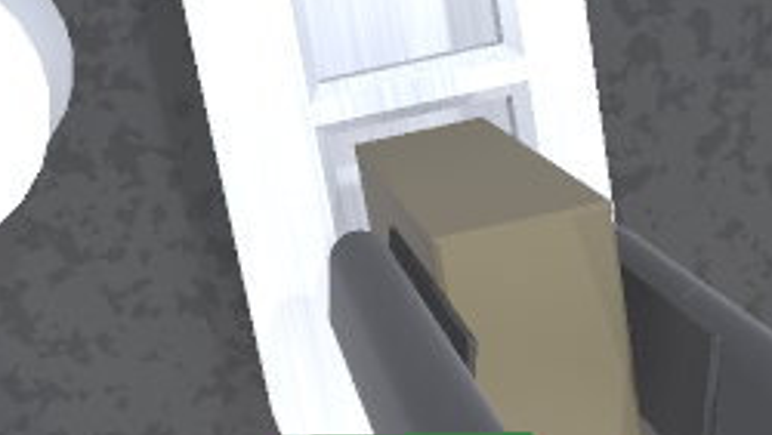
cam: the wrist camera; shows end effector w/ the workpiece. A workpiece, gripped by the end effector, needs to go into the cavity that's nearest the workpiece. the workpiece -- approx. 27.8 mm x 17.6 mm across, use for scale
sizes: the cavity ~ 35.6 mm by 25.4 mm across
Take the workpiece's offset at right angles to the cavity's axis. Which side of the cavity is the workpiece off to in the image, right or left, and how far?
Left, 1.8 mm
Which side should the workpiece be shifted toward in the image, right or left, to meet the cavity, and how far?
Right, 1.8 mm
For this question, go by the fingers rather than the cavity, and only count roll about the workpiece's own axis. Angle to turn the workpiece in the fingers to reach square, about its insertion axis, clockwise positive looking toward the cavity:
+12°
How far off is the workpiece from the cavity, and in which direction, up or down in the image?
2.2 mm up
